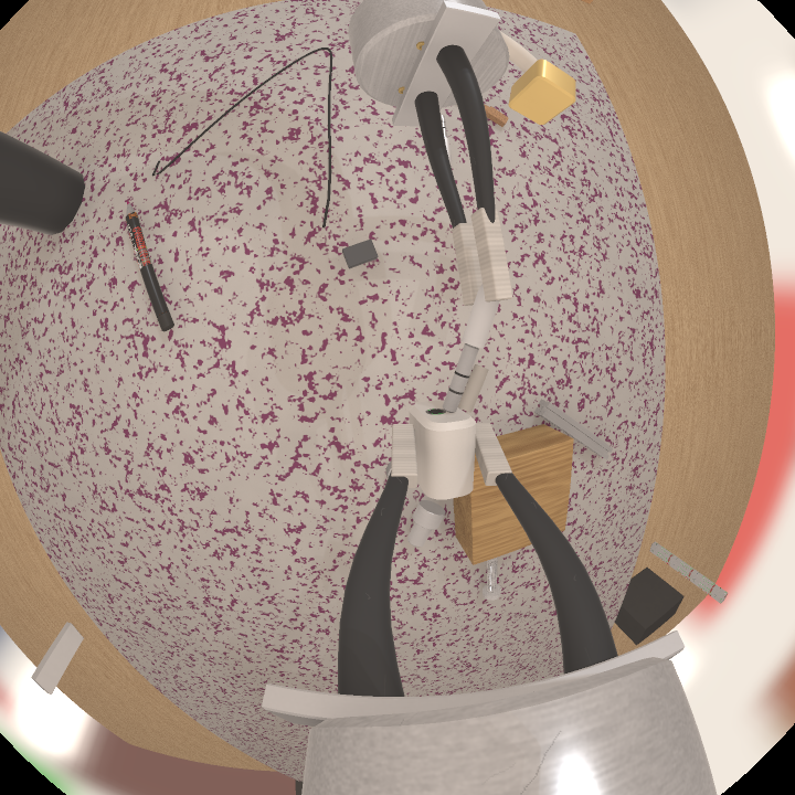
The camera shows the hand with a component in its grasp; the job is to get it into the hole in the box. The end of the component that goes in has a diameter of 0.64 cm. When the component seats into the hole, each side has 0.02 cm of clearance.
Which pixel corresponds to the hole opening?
(435,411)

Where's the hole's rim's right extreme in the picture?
(443,411)

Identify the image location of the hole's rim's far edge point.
(435,409)

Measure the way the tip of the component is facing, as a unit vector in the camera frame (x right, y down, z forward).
[-0.28, 0.91, 0.29]

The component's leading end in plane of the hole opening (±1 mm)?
yes

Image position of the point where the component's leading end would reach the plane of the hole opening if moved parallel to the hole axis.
(448,412)

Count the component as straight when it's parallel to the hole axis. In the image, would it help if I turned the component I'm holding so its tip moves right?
Yes

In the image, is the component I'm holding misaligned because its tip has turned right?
No

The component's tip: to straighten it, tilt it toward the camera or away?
Toward, by 3°.

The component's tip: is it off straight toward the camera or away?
Away, by 3°.

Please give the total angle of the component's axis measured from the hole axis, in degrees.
20 degrees
